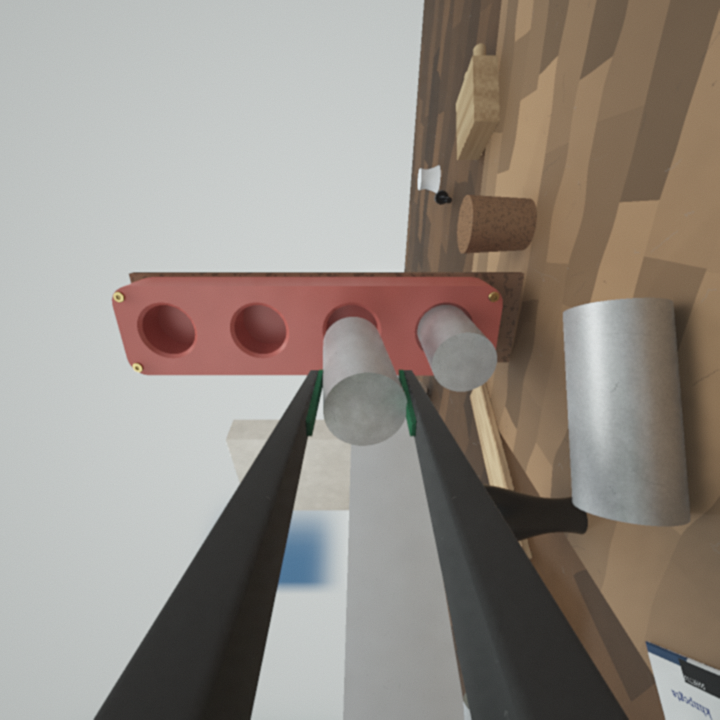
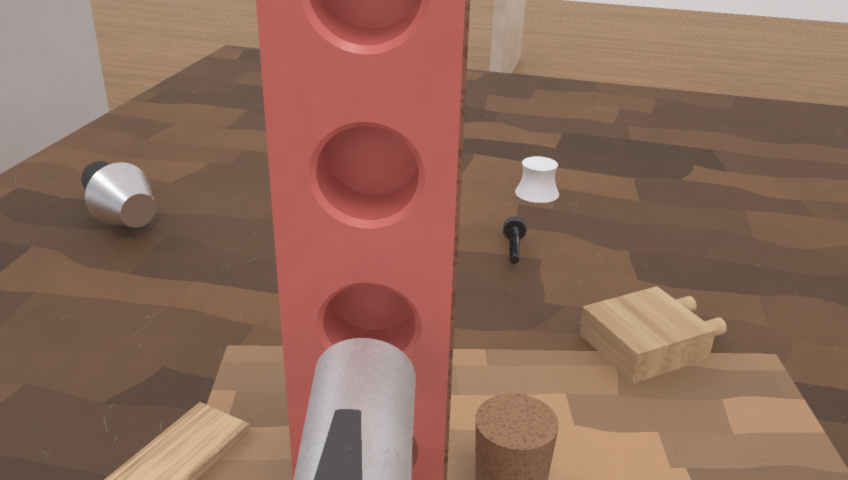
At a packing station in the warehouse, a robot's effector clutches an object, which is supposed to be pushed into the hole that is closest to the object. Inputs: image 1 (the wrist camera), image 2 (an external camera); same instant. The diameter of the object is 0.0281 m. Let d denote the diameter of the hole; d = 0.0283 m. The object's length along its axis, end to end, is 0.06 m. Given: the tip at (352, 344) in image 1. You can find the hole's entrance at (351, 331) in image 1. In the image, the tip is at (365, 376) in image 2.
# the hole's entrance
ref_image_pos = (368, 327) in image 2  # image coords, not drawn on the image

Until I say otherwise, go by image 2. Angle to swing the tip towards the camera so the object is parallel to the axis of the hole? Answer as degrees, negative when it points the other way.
-5
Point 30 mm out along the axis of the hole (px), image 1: (350, 352)
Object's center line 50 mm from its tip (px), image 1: (362, 395)
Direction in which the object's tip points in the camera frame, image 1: [-0.09, -0.39, 0.92]
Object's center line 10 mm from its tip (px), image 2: (362, 402)
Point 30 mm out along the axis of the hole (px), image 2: (359, 391)
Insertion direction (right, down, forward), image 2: [0.02, -0.49, 0.87]
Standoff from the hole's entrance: 22.5 mm
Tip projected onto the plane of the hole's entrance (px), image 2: (372, 329)
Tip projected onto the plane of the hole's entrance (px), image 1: (353, 329)
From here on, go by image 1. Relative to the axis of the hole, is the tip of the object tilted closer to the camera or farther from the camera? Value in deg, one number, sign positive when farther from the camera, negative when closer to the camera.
0
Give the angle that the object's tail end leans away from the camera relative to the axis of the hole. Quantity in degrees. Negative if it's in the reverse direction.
0
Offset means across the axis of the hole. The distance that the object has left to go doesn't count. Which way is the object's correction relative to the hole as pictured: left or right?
Left
